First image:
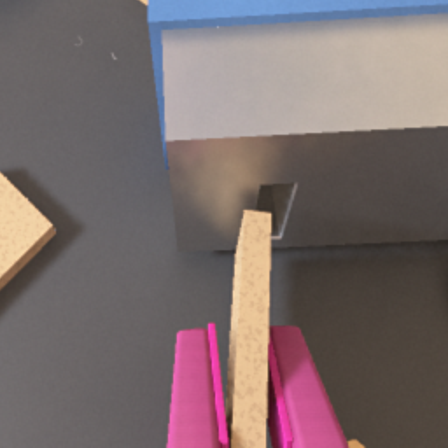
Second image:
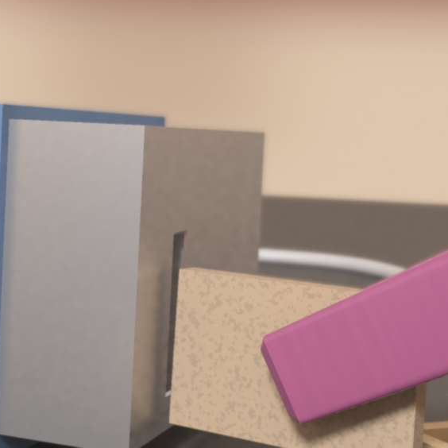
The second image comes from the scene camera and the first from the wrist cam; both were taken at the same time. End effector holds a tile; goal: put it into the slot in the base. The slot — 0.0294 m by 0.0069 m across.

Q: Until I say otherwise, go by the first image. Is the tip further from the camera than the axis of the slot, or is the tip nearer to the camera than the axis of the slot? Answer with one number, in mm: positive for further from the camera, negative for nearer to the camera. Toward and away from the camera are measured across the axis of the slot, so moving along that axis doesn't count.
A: 4.4

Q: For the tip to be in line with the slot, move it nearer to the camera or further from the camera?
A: nearer

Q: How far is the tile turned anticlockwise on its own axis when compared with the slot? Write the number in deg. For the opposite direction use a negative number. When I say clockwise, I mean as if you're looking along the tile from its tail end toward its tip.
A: -1
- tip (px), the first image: (251,235)
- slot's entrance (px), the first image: (271,214)
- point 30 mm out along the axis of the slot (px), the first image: (298,376)
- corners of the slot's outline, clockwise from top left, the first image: (260,185), (295,184), (279,237), (251,239)
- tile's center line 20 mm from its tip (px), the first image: (247,335)
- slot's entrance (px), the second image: (176,312)
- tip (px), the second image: (180,344)
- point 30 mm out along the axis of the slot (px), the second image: (337,330)
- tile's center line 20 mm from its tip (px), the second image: (281,361)
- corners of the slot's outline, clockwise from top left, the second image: (174,234), (186,232), (178,386), (166,394)
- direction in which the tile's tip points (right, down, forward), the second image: [-0.84, -0.06, 0.53]
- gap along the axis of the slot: 2.6 mm
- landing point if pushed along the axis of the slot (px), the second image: (167,342)
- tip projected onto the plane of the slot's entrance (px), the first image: (250,223)

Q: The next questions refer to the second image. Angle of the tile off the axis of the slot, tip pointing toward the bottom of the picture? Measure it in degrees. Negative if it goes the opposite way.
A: -2

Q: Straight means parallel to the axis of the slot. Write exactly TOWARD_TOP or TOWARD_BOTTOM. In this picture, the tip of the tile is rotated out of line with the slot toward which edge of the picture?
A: TOWARD_TOP

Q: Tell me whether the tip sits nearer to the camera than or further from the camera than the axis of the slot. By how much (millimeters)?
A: 3.3 mm nearer
